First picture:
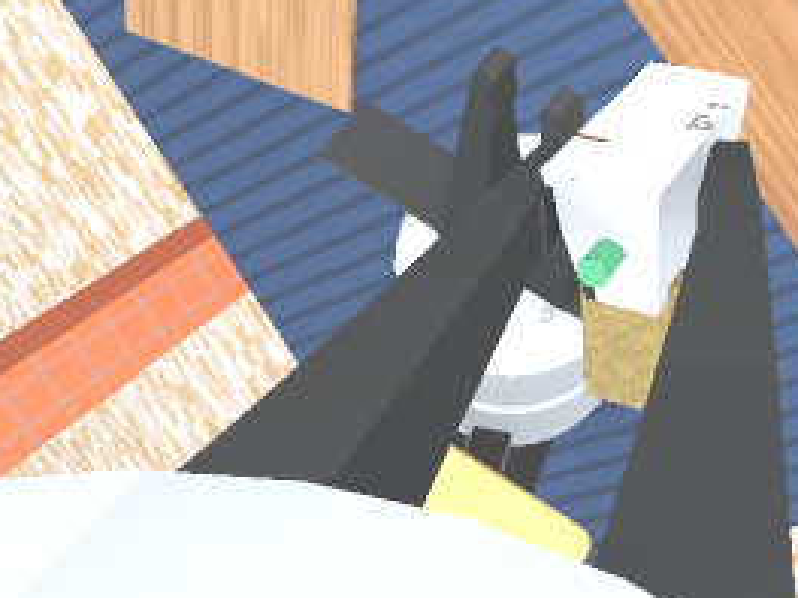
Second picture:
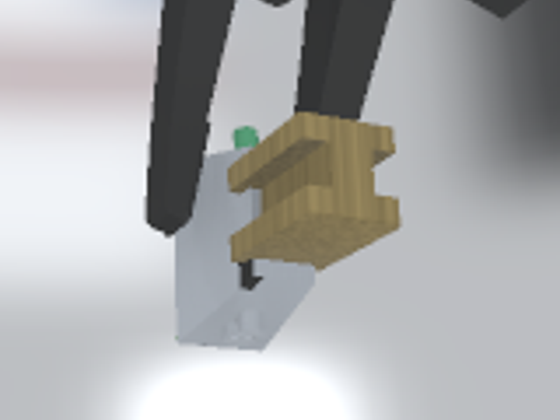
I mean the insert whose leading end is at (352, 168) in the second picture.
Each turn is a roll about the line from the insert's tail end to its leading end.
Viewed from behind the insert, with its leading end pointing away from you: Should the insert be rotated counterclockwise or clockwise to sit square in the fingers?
Counterclockwise
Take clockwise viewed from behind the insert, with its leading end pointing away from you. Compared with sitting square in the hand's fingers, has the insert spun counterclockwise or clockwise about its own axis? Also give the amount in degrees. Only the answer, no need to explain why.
16.5° clockwise
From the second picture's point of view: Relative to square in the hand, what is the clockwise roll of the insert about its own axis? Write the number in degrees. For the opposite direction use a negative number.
-16.5
